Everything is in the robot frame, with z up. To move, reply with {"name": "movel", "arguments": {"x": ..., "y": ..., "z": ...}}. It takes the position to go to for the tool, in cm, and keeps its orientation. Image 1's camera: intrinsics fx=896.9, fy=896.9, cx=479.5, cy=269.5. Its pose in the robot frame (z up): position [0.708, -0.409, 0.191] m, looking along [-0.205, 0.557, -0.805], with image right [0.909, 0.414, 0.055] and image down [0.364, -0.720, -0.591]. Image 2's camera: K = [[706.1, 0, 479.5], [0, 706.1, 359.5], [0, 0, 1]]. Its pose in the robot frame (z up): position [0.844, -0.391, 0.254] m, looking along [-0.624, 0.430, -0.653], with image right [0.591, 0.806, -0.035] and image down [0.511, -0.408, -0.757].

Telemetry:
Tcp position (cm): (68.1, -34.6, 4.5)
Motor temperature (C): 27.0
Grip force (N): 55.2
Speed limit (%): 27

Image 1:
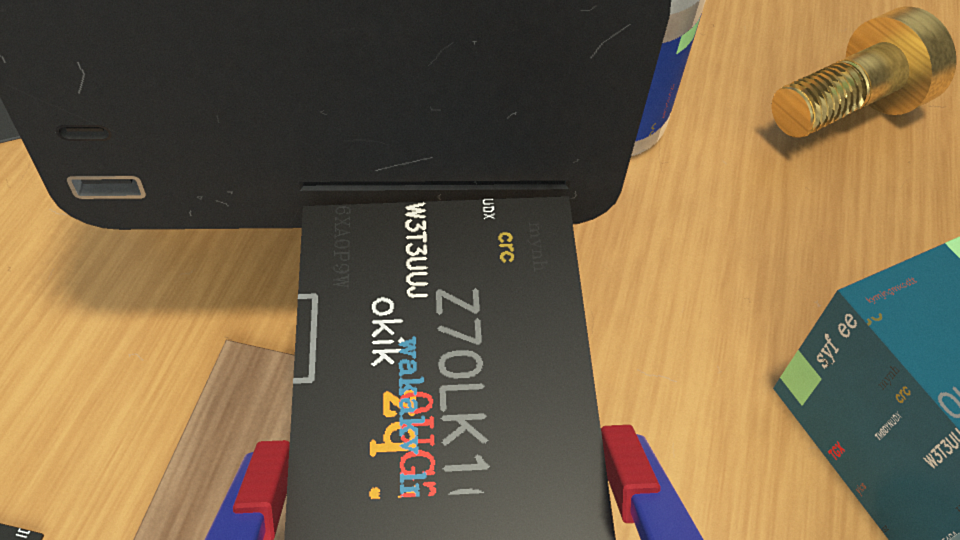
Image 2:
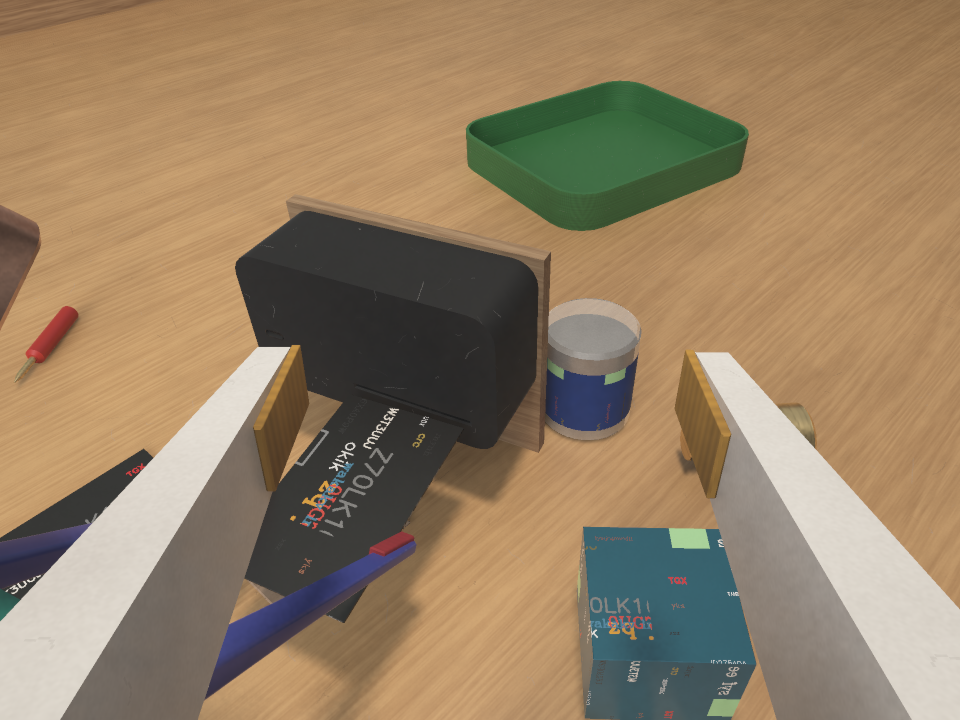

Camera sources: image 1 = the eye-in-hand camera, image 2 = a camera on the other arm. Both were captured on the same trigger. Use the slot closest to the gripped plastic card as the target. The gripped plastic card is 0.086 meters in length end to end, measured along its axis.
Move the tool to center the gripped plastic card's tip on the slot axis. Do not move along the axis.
{"name": "movel", "arguments": {"x": 68.1, "y": -34.6, "z": 4.5}}
